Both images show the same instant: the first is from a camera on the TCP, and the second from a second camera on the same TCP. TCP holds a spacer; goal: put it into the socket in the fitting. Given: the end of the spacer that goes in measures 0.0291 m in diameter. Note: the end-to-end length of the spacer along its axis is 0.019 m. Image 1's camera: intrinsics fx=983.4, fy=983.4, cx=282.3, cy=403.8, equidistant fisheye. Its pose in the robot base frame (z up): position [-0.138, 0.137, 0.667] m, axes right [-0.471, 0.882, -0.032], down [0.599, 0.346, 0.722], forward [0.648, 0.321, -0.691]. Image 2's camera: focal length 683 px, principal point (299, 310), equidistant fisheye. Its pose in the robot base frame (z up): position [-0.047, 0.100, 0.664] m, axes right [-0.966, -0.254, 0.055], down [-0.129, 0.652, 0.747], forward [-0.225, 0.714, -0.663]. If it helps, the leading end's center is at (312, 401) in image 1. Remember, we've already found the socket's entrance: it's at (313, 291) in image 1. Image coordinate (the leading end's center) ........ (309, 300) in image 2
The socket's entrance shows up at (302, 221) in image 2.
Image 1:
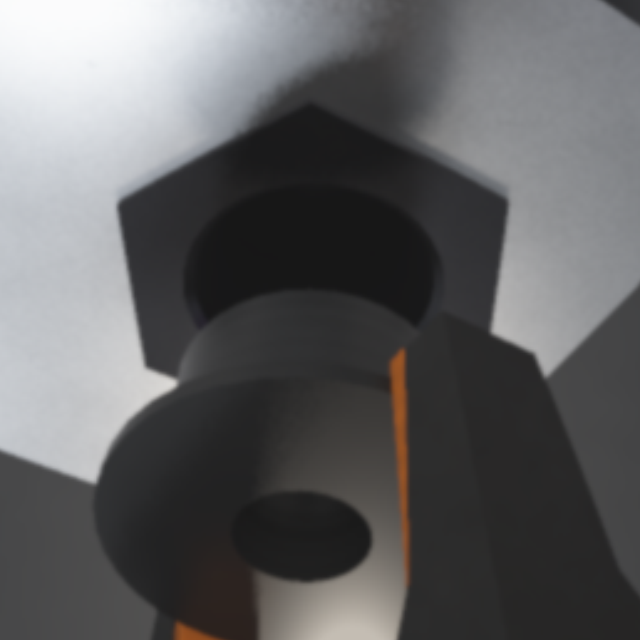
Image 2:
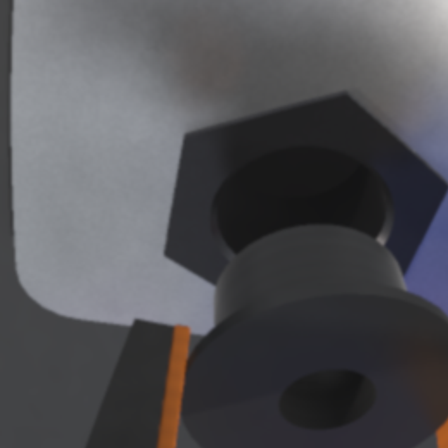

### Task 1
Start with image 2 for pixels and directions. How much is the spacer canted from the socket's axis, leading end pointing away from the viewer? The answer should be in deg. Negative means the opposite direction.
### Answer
3
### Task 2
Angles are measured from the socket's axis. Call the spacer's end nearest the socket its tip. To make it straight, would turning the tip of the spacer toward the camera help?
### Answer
Yes
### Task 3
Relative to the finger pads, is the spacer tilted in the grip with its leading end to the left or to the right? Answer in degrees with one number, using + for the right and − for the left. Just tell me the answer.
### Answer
-6
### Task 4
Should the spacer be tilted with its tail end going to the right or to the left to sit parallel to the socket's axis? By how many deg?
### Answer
Left, 4°
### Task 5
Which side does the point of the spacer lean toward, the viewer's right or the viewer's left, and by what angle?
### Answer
The viewer's left, 4°
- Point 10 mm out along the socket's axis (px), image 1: (312, 347)
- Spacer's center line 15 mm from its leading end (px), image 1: (304, 504)
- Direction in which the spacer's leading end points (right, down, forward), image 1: [0.07, -0.67, 0.74]
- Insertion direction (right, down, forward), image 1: [0.03, -0.72, 0.69]
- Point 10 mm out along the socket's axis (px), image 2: (306, 261)
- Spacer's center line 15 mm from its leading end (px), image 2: (323, 376)
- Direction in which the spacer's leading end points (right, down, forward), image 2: [-0.12, -0.70, 0.70]
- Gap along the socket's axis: 18.4 mm
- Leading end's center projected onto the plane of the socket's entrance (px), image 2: (302, 221)
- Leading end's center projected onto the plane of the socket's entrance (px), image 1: (313, 291)
